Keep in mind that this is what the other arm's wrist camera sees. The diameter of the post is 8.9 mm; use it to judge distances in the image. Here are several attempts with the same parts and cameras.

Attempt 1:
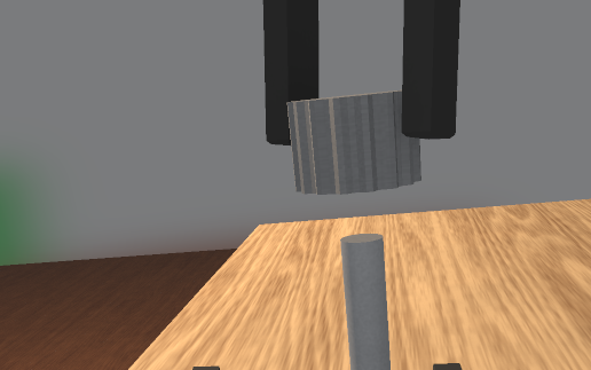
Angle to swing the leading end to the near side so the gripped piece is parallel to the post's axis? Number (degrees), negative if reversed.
0
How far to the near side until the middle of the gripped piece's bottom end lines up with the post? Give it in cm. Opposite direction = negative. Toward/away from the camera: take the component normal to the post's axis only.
0.00
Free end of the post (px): (361, 237)

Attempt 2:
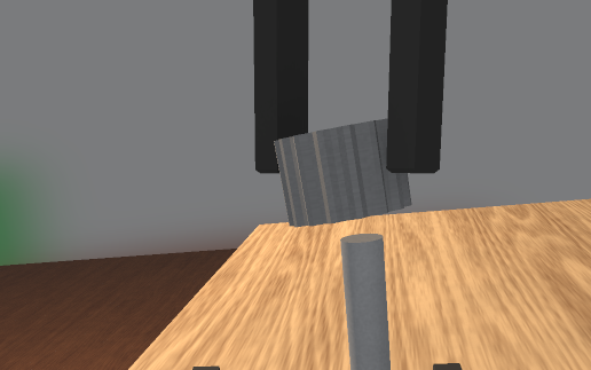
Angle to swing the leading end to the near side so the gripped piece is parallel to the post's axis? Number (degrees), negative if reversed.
-5
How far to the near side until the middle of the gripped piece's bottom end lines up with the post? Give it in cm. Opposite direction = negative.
-0.03
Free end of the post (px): (361, 237)

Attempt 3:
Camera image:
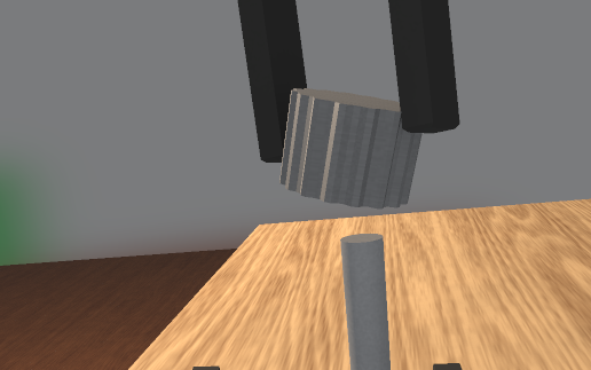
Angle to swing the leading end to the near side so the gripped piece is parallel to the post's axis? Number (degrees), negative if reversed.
4
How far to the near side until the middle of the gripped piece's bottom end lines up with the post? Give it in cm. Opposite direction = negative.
-0.54
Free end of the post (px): (361, 237)

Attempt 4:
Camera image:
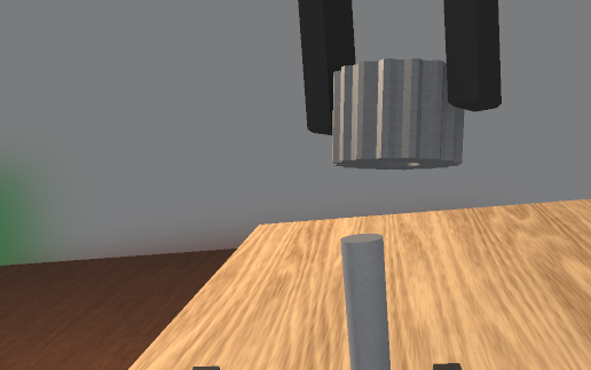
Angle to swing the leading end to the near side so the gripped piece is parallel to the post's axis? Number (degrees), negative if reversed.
-11
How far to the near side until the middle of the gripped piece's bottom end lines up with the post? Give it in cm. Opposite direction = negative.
-0.12
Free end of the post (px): (361, 237)

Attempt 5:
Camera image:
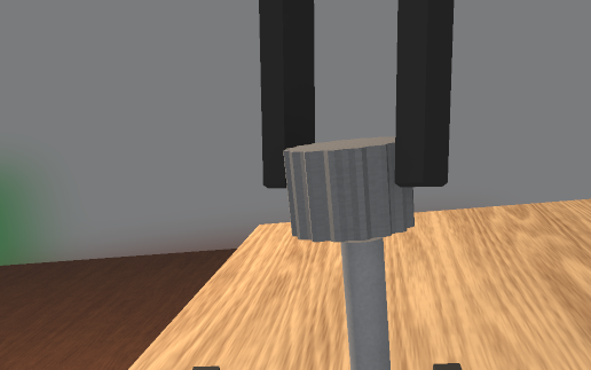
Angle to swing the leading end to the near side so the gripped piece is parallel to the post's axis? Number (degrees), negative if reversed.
0
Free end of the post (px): (361, 237)
